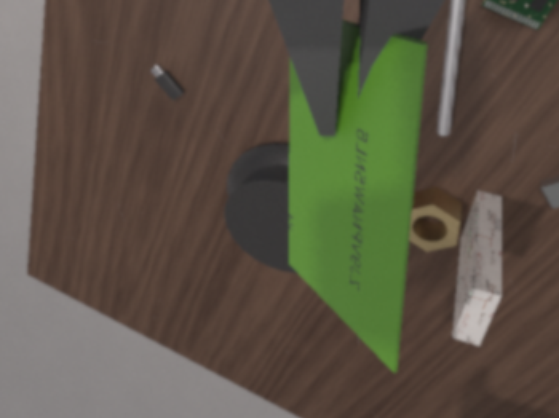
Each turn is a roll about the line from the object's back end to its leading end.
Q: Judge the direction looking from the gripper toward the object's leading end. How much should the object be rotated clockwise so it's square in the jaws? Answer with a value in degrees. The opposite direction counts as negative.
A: 31
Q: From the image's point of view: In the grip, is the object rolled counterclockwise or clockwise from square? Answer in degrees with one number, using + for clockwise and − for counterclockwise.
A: -31
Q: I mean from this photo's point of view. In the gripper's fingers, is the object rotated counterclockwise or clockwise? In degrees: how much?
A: 31° counterclockwise
